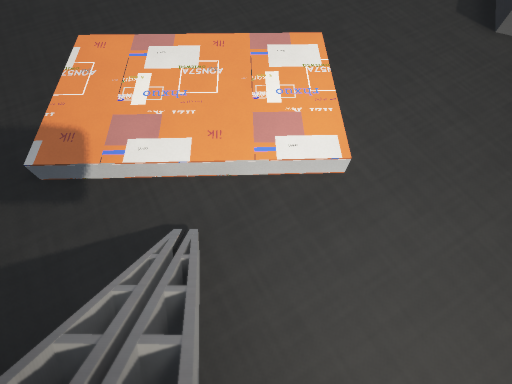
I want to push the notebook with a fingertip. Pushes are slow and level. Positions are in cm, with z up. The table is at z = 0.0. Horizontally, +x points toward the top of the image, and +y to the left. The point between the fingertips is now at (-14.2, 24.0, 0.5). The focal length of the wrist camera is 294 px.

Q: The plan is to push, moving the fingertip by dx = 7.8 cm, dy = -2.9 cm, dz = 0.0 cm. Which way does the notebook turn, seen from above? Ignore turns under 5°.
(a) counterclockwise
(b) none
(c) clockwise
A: a

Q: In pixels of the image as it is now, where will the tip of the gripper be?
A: (255, 107)

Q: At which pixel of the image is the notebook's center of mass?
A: (198, 97)

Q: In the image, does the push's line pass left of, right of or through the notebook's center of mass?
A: Right of it

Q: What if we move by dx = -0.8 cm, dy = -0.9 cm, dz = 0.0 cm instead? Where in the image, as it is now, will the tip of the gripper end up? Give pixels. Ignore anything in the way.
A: (206, 259)
